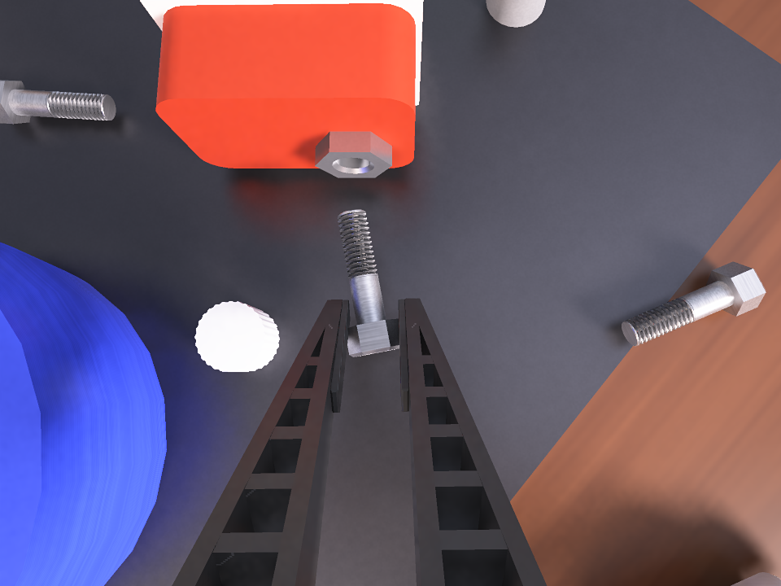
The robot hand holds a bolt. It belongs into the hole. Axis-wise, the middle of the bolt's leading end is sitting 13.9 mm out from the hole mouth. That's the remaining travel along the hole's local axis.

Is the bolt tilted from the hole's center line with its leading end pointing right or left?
Left
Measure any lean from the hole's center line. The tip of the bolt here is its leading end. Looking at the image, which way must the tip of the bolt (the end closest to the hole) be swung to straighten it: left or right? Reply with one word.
right
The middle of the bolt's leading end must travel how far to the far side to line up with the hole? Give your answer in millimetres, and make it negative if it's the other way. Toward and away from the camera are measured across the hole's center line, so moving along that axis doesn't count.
1.5
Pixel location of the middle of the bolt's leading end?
(351, 213)
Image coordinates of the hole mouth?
(353, 165)
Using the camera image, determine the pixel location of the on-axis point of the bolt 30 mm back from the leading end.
(372, 325)
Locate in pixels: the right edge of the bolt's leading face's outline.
(365, 211)
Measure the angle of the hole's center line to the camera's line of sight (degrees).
68.4°
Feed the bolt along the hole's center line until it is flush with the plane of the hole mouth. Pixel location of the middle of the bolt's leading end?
(352, 163)
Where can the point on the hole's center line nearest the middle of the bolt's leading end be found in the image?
(352, 215)
